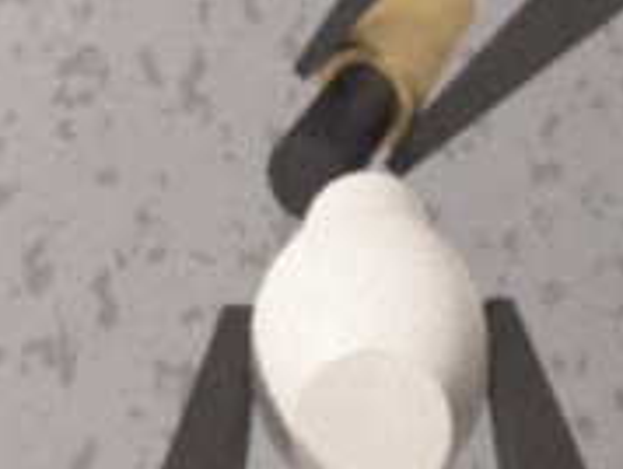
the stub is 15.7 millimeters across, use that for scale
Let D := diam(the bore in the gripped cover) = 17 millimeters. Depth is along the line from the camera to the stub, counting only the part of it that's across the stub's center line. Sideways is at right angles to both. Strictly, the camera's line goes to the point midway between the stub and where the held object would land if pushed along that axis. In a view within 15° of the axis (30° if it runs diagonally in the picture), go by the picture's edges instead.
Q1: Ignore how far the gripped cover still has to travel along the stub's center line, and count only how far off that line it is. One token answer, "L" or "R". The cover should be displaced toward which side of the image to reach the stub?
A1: L

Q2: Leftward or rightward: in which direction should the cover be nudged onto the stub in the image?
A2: Leftward

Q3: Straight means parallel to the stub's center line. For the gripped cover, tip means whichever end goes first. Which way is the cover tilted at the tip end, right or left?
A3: Left

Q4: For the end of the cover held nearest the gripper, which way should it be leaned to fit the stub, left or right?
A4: left

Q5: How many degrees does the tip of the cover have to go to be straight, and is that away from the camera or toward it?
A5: 11°, toward the camera
